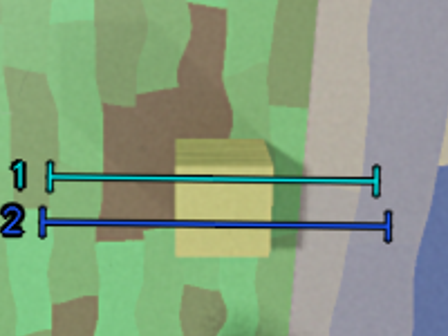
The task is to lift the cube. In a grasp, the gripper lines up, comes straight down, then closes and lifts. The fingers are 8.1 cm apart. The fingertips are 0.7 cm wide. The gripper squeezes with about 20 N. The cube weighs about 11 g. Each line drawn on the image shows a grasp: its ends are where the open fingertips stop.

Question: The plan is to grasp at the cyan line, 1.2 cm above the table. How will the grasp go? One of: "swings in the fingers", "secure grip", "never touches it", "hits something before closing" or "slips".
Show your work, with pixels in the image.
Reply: Open fingertips: (50, 176) and (376, 181)
Way in: clear.
The fingers overlap it by 1.1 cm from their tips.
Width at the pads: 2.2 cm
Once gripped, the pads press on it head-on.
Weight: about 11 g
Center of mass: (220, 195), 0.5 cm horizontally from the middle of where it's gripped
The pads can hold that.
Answer: secure grip
